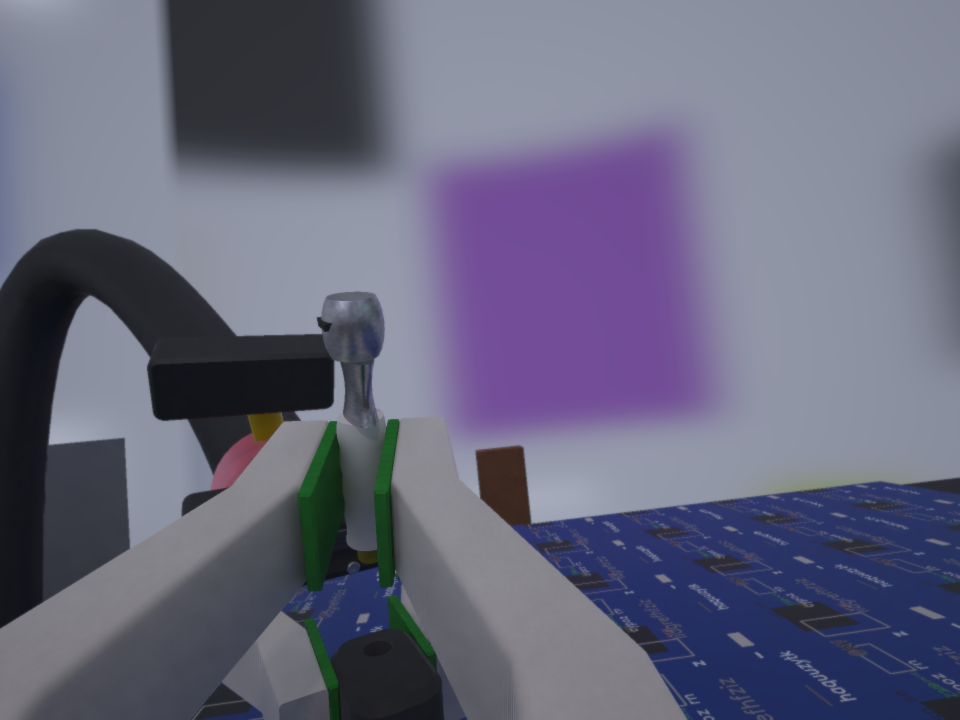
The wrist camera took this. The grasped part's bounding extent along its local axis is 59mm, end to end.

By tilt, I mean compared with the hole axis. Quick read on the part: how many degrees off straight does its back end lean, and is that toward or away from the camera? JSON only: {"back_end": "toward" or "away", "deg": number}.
{"back_end": "toward", "deg": 15}
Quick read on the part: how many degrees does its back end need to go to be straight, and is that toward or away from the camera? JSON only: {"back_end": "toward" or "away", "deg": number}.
{"back_end": "away", "deg": 15}
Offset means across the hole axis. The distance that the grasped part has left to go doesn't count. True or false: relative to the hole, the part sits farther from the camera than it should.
False
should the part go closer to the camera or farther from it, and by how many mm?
farther from the camera, 6.0 mm
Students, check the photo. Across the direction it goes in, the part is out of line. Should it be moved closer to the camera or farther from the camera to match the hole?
Farther
